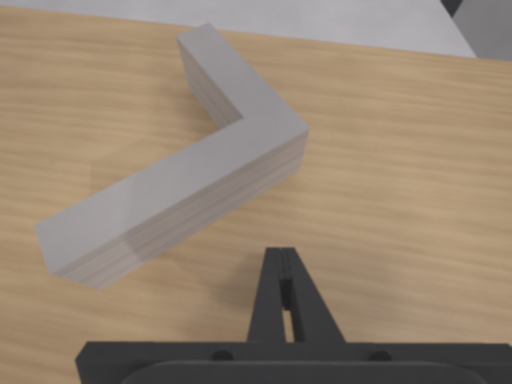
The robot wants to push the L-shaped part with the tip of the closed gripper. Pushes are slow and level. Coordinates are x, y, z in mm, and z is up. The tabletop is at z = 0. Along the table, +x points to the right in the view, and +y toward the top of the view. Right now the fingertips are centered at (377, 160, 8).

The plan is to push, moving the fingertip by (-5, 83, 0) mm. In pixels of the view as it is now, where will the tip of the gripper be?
(265, 109)

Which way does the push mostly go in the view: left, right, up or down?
up

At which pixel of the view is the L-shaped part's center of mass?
(207, 150)

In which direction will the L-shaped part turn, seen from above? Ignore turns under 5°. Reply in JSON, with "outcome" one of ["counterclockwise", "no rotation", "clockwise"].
{"outcome": "counterclockwise"}

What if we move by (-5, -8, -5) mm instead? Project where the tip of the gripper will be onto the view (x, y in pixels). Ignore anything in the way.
(267, 283)

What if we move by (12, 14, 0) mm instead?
(306, 228)
